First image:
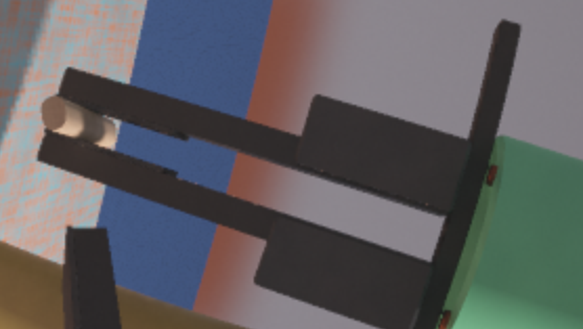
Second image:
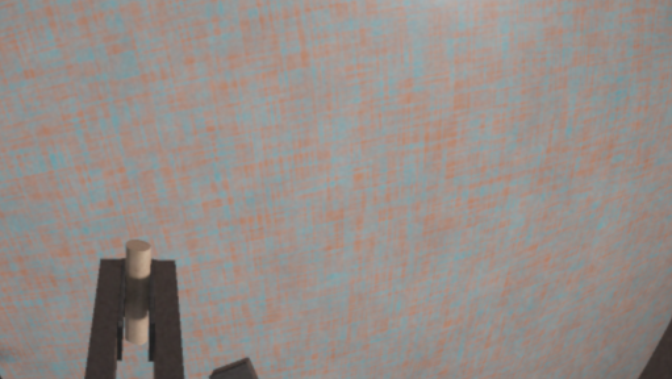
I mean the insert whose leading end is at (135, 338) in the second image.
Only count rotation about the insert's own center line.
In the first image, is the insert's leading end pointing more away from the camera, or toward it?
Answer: Toward
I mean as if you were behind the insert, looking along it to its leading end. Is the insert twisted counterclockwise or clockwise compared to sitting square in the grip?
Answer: Clockwise
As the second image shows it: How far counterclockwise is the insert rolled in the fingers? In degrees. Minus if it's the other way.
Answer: -28.4
